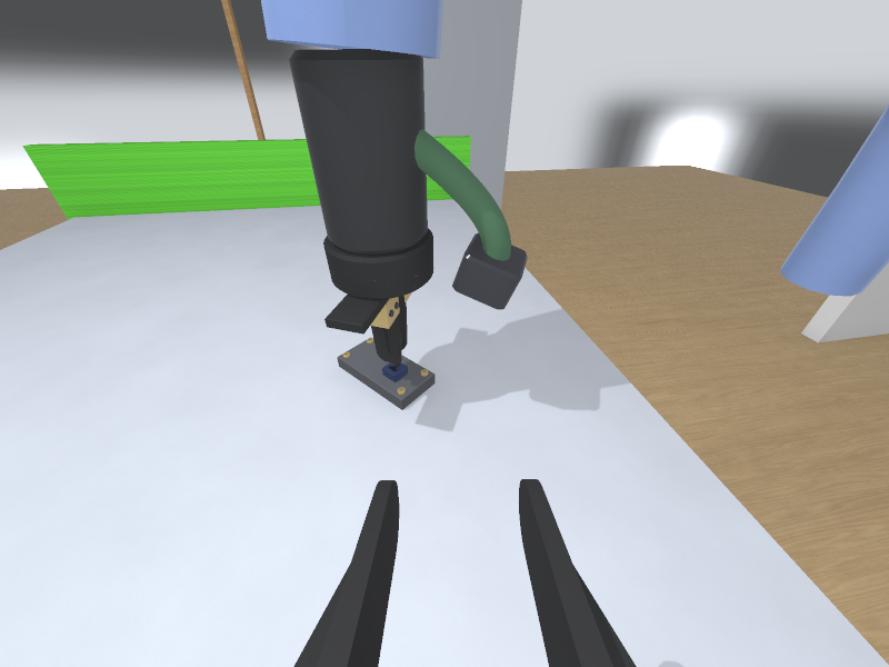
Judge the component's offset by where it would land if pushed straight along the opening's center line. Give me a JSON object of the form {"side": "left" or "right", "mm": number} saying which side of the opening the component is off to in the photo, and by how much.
{"side": "right", "mm": 1.9}
